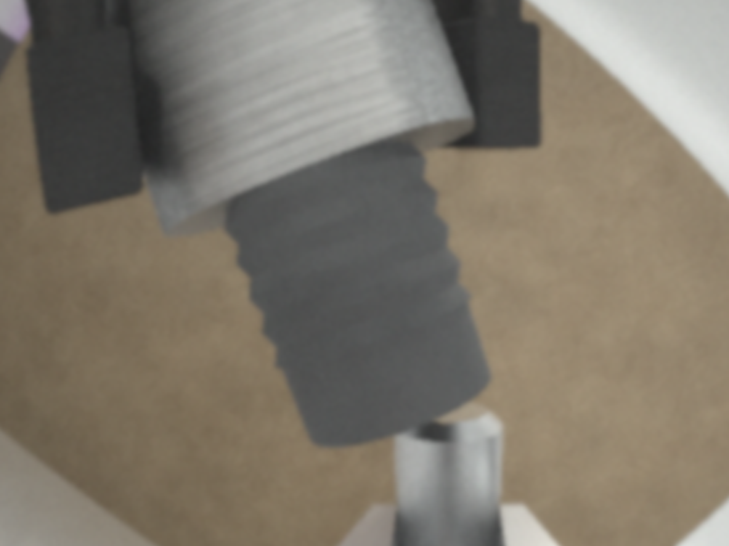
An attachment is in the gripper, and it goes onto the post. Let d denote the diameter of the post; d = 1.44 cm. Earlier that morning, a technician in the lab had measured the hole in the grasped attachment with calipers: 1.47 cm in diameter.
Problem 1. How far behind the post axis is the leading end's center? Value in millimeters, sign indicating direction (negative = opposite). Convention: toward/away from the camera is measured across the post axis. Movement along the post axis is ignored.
-13
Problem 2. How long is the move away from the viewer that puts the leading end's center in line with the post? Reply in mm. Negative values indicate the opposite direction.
+13
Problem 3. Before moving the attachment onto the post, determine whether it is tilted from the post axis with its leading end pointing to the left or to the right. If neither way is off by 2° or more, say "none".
right
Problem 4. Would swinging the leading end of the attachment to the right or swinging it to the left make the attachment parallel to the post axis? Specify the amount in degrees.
left, 18°
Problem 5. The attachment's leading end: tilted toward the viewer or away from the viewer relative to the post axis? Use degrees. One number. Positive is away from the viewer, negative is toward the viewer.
-1
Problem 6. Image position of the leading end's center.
(400, 406)
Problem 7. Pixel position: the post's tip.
(448, 410)
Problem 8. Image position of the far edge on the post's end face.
(447, 400)
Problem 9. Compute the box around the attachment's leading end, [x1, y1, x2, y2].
[311, 371, 492, 449]
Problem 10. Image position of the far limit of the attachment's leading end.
(403, 385)
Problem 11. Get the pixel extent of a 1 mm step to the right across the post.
7.6
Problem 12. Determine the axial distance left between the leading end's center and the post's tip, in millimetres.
4 mm
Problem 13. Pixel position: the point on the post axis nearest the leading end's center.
(448, 379)
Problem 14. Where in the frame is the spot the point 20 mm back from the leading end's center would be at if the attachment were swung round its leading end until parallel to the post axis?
(397, 224)
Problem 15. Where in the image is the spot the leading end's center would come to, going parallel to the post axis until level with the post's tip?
(401, 442)
